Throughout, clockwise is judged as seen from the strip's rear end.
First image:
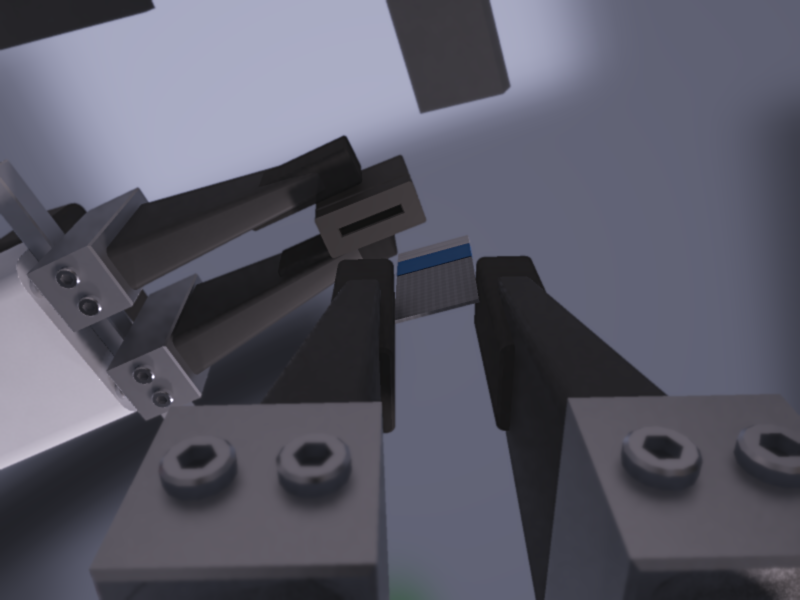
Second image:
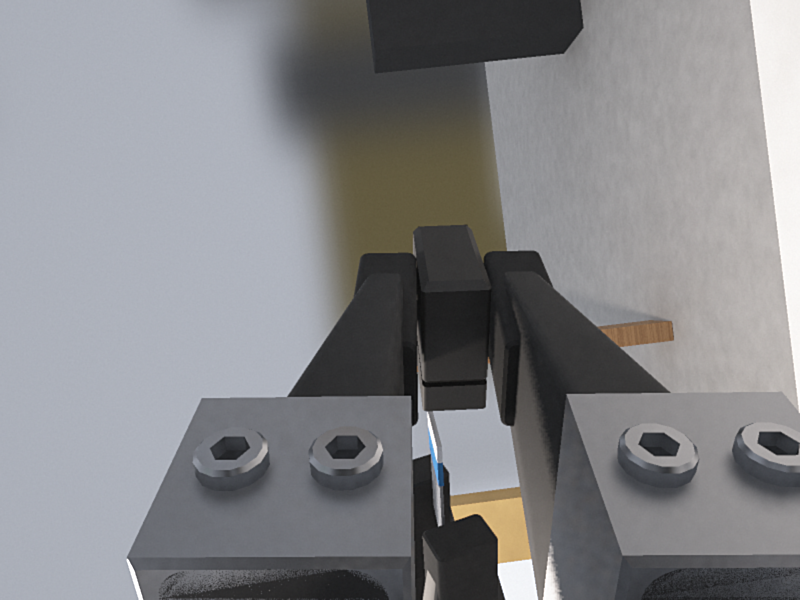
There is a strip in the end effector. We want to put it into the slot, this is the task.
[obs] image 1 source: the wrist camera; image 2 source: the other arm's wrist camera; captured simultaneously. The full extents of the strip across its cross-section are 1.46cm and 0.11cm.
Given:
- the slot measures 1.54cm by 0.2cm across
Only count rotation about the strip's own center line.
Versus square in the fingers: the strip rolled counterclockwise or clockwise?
Counterclockwise
